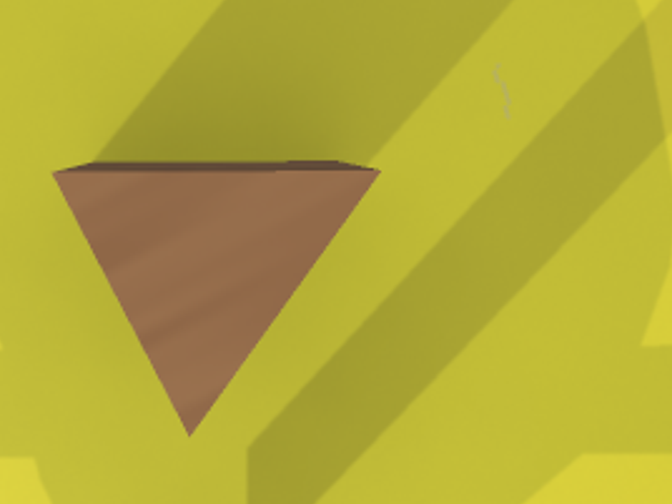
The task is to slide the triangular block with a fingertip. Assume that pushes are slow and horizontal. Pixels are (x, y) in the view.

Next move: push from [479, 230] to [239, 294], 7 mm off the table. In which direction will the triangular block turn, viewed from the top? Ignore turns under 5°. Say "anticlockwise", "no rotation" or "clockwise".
clockwise
